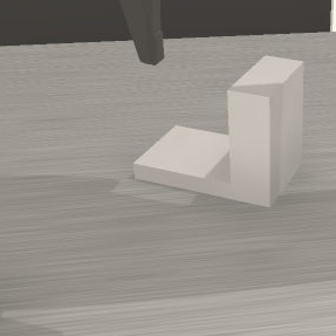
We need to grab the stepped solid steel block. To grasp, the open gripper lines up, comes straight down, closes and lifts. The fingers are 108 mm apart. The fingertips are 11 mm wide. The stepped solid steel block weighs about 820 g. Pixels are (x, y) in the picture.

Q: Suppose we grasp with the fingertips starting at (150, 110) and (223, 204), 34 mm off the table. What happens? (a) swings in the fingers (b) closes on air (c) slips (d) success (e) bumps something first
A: b
